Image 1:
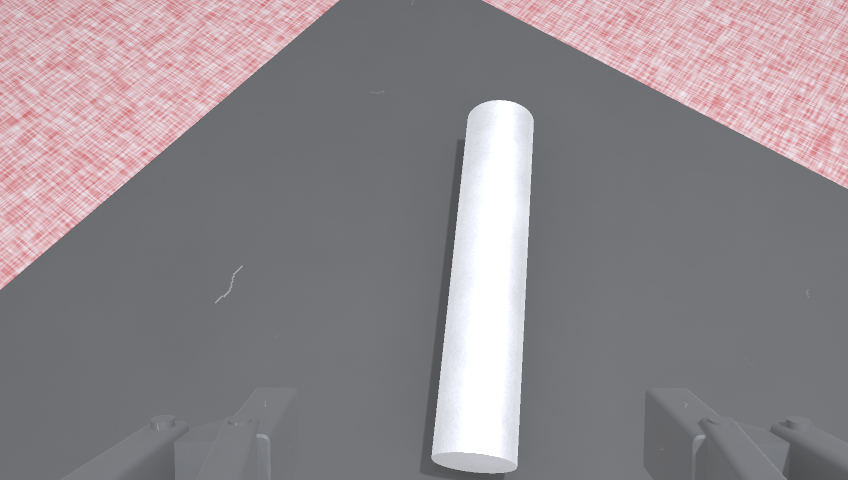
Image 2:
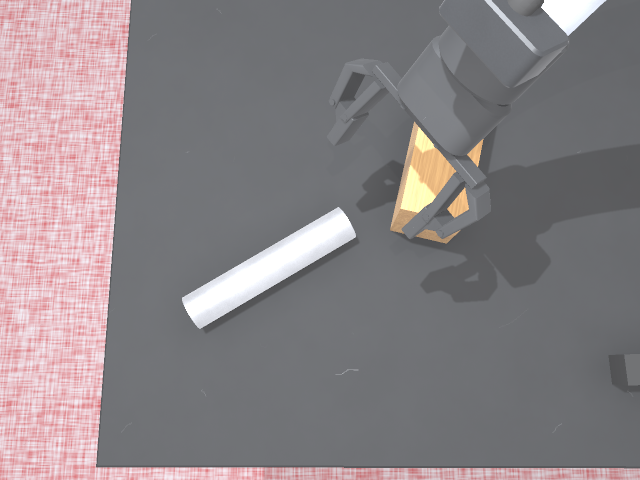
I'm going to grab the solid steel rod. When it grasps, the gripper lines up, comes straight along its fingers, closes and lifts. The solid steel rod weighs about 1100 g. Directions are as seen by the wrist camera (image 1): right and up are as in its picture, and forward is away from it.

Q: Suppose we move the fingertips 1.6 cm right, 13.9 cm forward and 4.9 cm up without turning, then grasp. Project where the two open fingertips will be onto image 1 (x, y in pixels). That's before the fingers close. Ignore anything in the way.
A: (394, 229) and (581, 229)

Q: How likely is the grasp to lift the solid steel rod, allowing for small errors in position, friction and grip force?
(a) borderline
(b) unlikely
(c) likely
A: b

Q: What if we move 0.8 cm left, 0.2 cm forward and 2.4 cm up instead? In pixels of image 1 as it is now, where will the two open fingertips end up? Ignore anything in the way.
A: (265, 323) and (604, 323)

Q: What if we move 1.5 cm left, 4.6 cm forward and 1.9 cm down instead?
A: (276, 450) and (545, 450)

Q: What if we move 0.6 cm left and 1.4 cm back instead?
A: (261, 446) and (638, 447)
